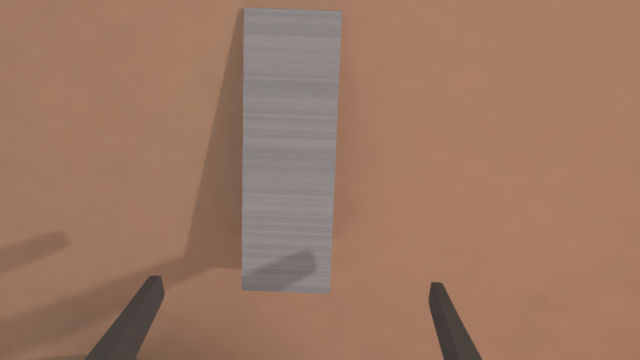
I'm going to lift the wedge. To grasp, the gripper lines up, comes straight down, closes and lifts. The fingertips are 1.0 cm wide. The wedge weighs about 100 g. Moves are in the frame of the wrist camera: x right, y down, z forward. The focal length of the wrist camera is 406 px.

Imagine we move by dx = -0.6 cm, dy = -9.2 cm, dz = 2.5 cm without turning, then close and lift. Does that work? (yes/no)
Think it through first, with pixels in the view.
Open fingertips: (172, 43) and (399, 46)
Their height above the table: 1.5 cm
Way in: clear.
Between the pads: nothing. They close 0.7 cm short of it.
Answer: no
